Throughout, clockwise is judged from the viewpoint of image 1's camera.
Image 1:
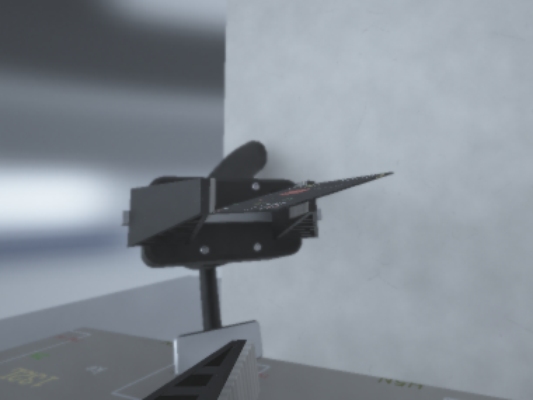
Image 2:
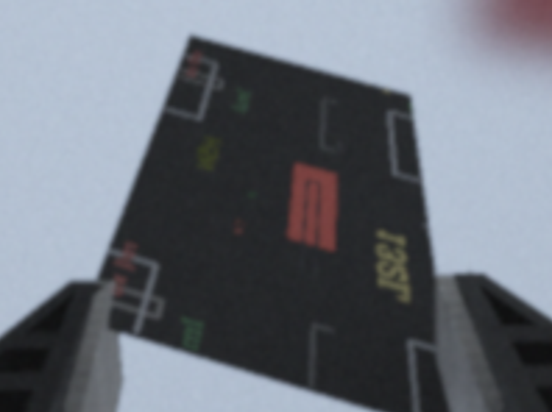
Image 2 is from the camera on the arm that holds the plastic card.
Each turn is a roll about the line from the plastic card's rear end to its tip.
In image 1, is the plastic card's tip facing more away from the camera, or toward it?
Toward
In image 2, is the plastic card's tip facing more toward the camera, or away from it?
Away
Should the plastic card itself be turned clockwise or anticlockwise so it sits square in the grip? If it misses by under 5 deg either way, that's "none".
Clockwise
